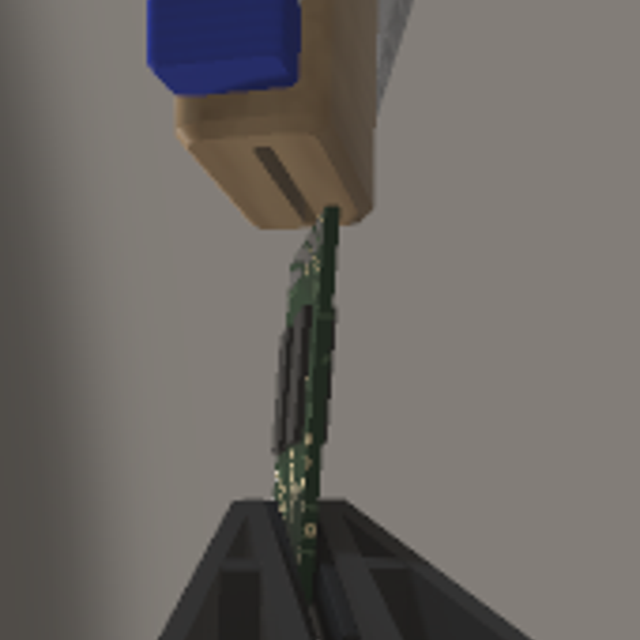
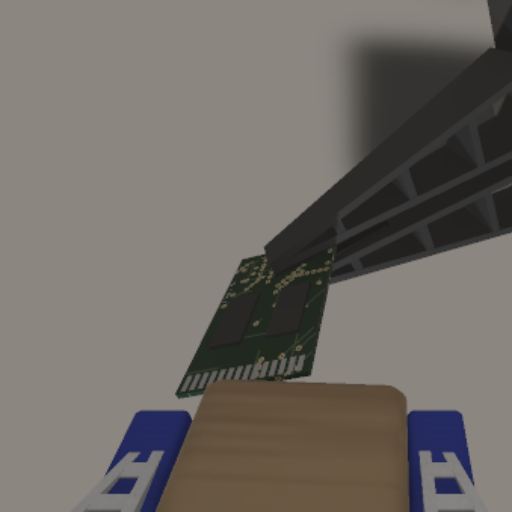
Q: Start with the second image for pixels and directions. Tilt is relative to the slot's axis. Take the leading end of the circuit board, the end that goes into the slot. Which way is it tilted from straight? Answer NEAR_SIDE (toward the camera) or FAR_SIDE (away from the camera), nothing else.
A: NEAR_SIDE

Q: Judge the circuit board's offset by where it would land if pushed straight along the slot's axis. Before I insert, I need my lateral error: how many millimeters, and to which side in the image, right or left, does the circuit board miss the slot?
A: 12.9 mm, left

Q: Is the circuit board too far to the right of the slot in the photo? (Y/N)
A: N
